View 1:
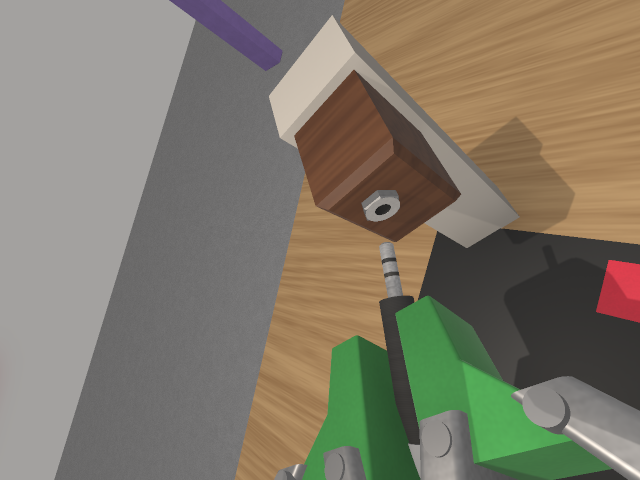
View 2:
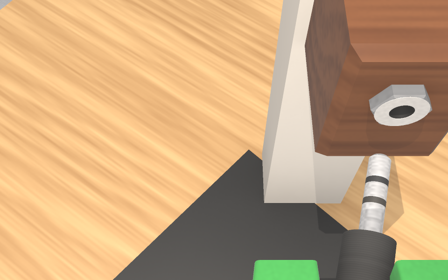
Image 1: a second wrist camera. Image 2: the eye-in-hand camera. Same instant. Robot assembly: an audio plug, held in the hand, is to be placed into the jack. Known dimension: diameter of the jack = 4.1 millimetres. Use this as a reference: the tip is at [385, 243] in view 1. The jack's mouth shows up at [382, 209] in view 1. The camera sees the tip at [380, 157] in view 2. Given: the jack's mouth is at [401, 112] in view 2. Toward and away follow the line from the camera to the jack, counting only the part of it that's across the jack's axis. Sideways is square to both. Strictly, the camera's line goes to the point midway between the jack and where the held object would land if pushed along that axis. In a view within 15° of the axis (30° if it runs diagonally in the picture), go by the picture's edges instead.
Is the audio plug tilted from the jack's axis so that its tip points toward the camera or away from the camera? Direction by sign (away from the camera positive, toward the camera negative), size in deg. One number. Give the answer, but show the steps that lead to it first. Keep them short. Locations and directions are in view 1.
Tip at [385, 243]
10 mm back along its center line: [393, 283]
If it were straight, that would be at [400, 278]
The difference has a component of 2.5 px away from the camera
At about 1.73 px/mm, that's 2.5 / 1.73 = 1.4 mm
Its back end leans asin(1.4 / 10) = 8° that way, so its tip points toward the camera
Answer: -8

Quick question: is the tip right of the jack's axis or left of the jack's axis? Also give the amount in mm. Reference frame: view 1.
left, 2.7 mm

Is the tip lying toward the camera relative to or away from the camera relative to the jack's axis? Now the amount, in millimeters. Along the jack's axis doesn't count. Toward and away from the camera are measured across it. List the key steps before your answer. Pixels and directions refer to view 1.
View 1: tip at [385, 243], jack at [382, 209]
View 2: tip at [380, 157], jack at [401, 112]
Let g be the gap along the axis, d the offset away from view 1's camera, and s the offset to the right in view 1
s ≈ -2.7 mm
In view 1 it looks 8.0 mm out along the axis: 0.82 g + 0.57 d + 0.01 s = 8.0
In view 2 it looks -4.5 mm across the axis (right is positive): -0.72 d + 0.7 s = -4.5
Solving: g = 7.3 mm, d = 3.6 mm
Answer: away, 3.6 mm

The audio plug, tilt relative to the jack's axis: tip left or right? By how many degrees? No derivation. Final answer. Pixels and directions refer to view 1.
right, 12 degrees

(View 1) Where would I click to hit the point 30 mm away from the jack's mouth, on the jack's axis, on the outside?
[434, 322]

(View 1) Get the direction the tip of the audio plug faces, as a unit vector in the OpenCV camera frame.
[-0.09, -0.92, 0.38]

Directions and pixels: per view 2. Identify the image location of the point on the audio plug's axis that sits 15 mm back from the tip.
[368, 245]

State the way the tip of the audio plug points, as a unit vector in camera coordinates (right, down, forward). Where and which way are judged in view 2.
[0.25, -0.87, 0.43]

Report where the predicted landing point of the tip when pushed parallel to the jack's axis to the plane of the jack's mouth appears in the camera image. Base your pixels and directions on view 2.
[374, 119]

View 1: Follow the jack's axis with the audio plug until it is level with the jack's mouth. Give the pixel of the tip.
[376, 221]
